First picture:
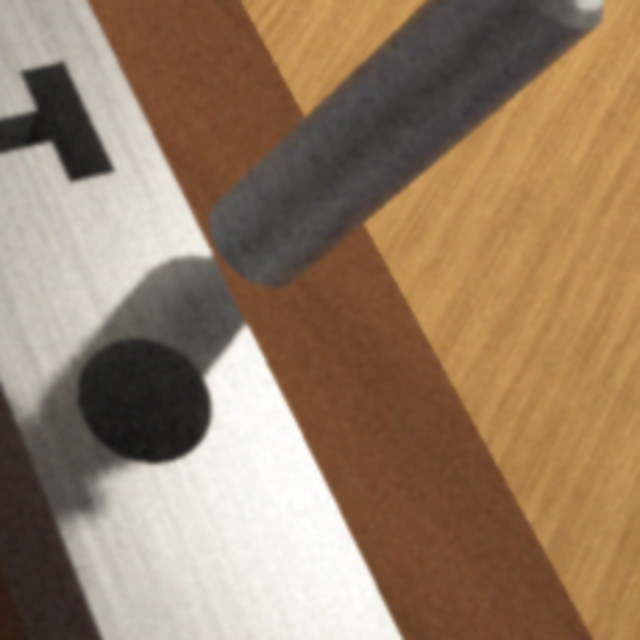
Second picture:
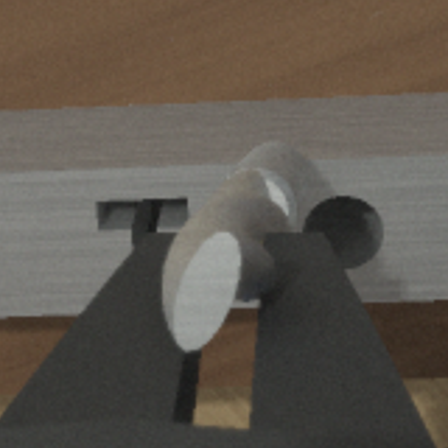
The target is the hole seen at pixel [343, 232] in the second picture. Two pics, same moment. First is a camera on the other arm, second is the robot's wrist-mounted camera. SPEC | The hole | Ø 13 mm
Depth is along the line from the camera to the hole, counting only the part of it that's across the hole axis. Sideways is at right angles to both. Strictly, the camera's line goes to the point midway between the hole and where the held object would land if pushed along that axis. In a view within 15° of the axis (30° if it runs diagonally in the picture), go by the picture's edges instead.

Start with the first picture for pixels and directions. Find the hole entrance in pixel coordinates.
(145, 399)
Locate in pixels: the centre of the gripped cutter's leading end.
(248, 247)
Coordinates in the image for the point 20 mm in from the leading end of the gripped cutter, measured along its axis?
(387, 122)
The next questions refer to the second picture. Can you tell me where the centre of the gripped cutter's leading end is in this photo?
(275, 176)
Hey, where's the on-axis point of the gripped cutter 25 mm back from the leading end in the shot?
(262, 196)
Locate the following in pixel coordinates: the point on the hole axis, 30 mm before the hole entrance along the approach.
(348, 346)
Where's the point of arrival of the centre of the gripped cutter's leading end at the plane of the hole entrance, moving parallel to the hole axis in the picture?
(276, 157)
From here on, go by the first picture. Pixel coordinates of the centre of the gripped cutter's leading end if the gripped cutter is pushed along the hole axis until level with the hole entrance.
(229, 276)
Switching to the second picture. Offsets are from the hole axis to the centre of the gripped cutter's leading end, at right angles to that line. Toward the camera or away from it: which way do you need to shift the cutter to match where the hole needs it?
Away
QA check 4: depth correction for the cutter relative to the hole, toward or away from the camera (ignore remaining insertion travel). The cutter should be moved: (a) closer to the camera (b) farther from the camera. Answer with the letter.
b
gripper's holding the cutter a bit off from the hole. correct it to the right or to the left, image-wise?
to the right
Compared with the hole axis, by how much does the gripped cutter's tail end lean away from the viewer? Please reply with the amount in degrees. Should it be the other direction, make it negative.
-21
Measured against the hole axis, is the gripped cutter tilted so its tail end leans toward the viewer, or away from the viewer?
Toward
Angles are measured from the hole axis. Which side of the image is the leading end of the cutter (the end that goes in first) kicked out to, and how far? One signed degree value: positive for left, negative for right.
-2°
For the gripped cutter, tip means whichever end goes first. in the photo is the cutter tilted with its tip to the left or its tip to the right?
right
